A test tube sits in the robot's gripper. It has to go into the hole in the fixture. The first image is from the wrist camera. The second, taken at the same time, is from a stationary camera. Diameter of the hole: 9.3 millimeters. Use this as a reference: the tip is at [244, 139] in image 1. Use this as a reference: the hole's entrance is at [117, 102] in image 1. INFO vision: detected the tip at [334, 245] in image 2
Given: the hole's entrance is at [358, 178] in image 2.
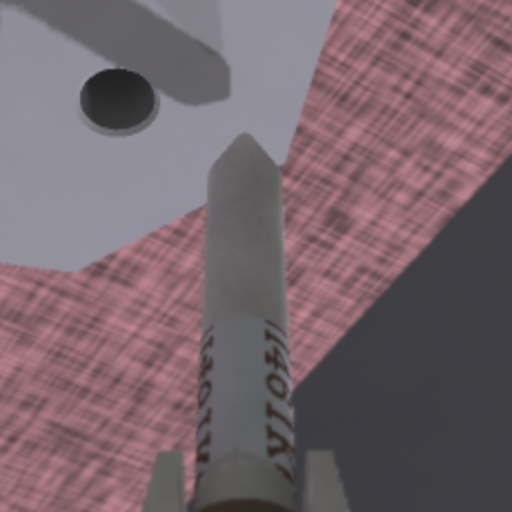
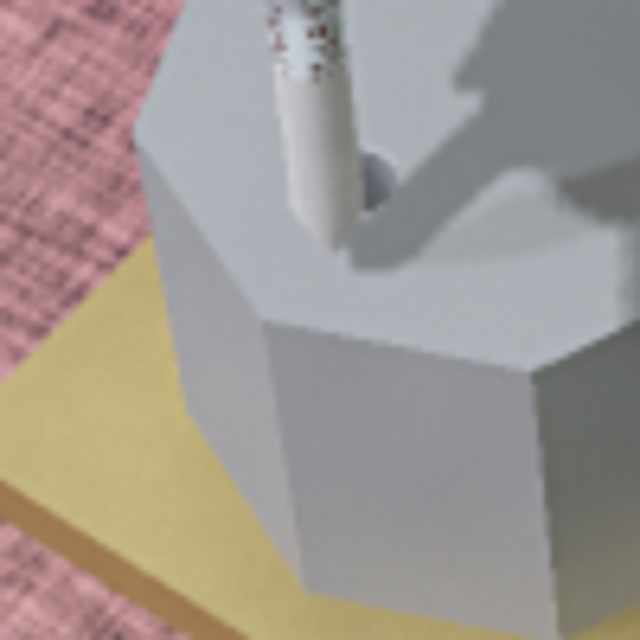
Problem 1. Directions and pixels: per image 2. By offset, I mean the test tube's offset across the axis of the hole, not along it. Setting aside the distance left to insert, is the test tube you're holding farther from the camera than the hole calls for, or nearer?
Nearer
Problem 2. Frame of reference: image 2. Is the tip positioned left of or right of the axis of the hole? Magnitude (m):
0.0039 m left
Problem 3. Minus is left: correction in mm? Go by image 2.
3.9 mm
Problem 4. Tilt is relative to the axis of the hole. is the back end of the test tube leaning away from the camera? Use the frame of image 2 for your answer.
yes
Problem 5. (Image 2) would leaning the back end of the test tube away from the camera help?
no
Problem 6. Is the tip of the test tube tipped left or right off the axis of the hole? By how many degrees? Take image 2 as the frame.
1° left
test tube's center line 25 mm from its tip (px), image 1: [244, 286]
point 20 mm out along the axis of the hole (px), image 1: [113, 207]
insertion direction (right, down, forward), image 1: [-0.07, -0.55, 0.83]
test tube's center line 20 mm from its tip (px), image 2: [319, 131]
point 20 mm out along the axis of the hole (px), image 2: [344, 74]
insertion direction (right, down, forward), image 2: [0.02, 0.56, 0.83]
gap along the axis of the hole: 0.0068 m
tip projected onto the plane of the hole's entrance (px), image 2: [339, 280]
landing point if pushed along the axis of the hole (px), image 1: [241, 107]
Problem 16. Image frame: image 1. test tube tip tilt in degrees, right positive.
4
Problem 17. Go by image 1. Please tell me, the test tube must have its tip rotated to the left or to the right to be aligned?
To the left.
